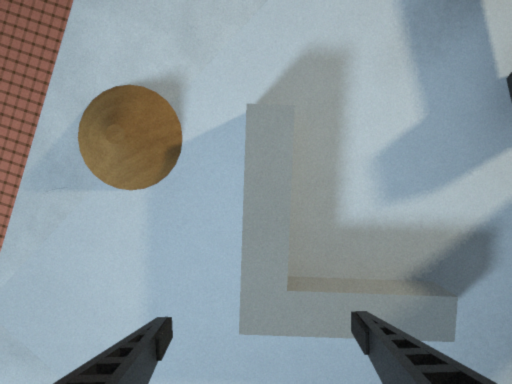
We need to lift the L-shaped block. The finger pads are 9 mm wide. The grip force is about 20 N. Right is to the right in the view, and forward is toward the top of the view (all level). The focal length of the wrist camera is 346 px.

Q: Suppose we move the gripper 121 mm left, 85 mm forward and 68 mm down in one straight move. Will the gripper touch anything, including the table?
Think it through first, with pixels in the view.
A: Path of the gripper's tip: (261, 324) to (54, 129)
Height above the table: 101 mm to 32 mm
Nothing is in the way.
Answer: No
